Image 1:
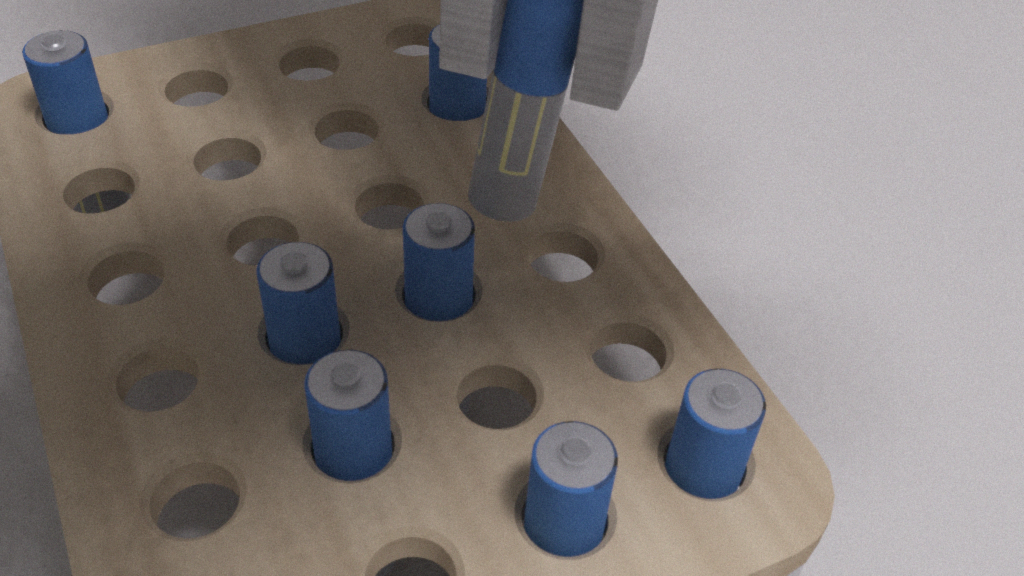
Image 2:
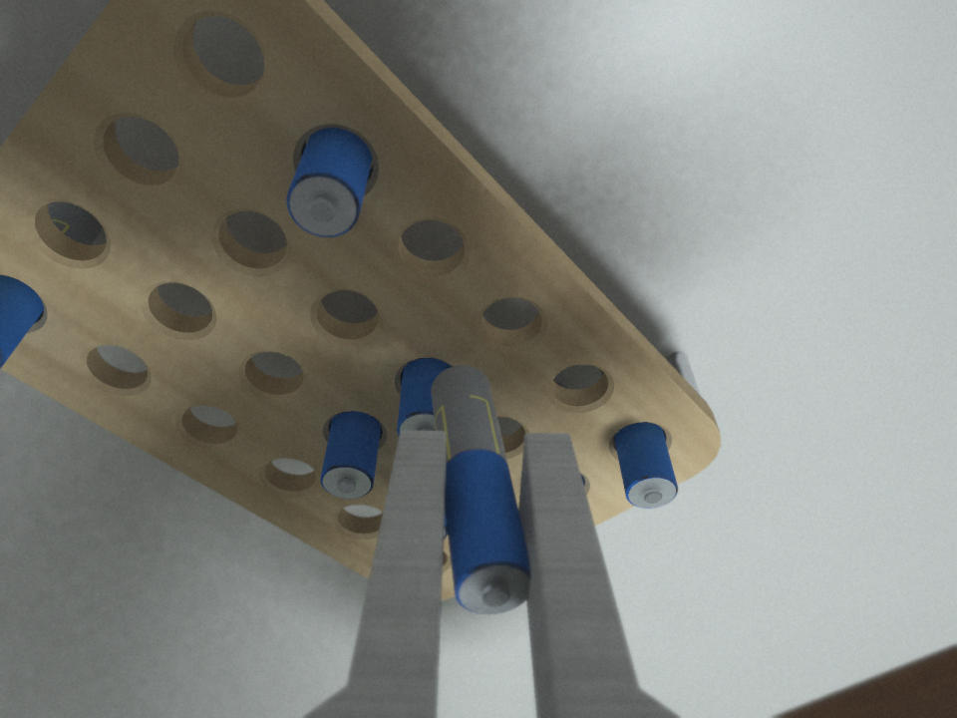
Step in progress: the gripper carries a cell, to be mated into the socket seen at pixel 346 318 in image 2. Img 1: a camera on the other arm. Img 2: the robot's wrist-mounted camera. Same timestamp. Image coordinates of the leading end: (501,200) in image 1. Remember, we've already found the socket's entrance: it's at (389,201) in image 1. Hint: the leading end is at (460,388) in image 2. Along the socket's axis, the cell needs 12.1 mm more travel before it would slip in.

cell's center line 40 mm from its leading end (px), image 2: (491,566)
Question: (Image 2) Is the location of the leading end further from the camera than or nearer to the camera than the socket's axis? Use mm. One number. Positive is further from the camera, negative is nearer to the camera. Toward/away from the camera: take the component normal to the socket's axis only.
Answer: 3.2
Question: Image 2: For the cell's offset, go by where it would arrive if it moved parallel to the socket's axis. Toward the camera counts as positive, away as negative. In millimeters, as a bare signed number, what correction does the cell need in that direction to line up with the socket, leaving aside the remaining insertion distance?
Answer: 3.2
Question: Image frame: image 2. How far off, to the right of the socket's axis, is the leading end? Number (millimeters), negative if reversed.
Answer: 21.7
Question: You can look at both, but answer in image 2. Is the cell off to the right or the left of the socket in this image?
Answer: The right
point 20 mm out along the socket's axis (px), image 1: (384,104)
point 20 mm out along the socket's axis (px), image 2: (331,392)
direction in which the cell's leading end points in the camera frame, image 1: [-0.19, 0.71, 0.67]
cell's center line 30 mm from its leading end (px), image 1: (542,25)
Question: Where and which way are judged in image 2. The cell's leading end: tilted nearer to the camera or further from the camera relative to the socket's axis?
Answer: further
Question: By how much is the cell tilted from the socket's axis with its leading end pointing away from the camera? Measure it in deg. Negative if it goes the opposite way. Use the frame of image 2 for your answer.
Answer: 7
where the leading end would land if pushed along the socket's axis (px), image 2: (461,345)
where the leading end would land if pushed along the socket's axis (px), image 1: (498,257)
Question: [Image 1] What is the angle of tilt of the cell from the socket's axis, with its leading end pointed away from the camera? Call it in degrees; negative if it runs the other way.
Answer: -3
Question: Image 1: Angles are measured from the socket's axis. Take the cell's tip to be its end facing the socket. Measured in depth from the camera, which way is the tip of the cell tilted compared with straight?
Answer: Toward the camera
